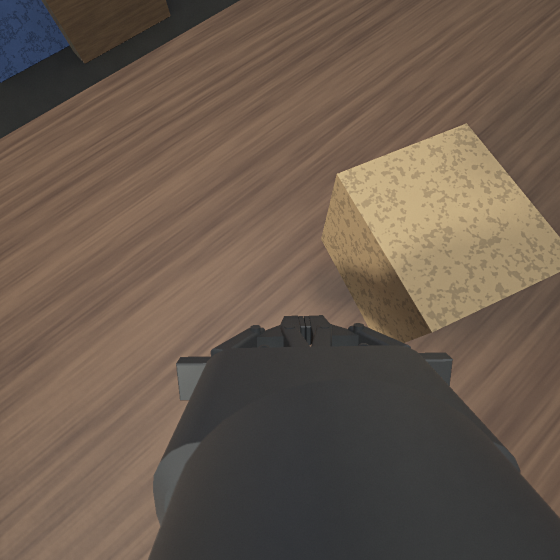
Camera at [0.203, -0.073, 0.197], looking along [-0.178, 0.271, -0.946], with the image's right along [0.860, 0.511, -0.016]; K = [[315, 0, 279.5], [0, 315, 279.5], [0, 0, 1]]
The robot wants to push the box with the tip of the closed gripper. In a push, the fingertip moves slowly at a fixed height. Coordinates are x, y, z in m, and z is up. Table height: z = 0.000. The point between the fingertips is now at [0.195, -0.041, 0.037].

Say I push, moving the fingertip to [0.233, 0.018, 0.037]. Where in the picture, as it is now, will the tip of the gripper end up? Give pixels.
[418, 265]

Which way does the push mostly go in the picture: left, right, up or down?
right

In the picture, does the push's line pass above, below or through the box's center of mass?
Below it

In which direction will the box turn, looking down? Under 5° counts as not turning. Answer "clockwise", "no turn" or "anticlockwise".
anticlockwise

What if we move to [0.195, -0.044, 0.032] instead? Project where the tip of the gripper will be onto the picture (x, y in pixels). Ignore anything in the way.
[300, 330]

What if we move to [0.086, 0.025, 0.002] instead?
[215, 181]
